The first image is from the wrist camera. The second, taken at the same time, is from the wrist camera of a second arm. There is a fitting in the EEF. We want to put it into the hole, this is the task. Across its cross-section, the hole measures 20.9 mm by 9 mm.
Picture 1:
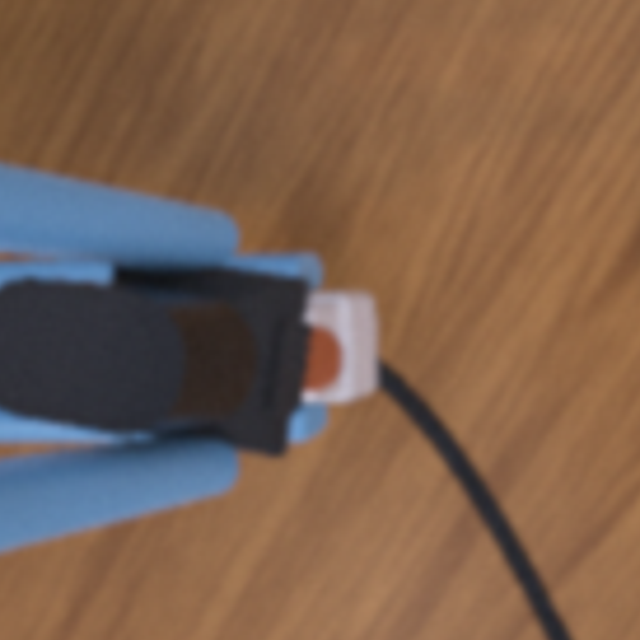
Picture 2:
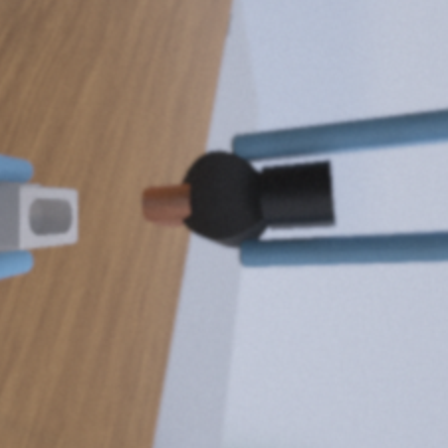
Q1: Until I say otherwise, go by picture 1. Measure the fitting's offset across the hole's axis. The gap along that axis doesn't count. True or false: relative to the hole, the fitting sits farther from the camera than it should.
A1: False
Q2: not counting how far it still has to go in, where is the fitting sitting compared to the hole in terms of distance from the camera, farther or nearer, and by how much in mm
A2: nearer, 16.6 mm
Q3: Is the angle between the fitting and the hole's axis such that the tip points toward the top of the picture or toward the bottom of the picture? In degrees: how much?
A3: 4° down
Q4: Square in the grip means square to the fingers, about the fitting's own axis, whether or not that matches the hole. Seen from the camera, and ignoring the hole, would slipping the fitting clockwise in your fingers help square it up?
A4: No
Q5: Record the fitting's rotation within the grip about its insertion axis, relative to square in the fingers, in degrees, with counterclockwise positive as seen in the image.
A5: -8°
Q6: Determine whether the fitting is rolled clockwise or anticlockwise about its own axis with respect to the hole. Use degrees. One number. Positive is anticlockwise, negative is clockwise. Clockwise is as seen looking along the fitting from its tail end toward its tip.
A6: -9
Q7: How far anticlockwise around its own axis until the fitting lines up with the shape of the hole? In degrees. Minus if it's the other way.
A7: 9
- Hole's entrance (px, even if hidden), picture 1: [233, 354]
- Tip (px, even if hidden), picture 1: [274, 351]
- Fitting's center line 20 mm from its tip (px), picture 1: [198, 352]
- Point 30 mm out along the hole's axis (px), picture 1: [124, 373]
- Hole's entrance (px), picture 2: [52, 216]
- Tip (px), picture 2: [155, 208]
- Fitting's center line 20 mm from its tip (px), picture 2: [230, 202]
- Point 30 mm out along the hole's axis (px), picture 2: [168, 217]
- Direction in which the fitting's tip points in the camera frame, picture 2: [-0.93, 0.07, 0.36]
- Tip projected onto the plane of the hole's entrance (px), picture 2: [83, 208]
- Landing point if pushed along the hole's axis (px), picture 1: [334, 339]
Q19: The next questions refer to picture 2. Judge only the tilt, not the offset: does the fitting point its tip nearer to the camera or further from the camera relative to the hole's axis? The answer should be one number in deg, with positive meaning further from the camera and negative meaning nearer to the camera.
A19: 0
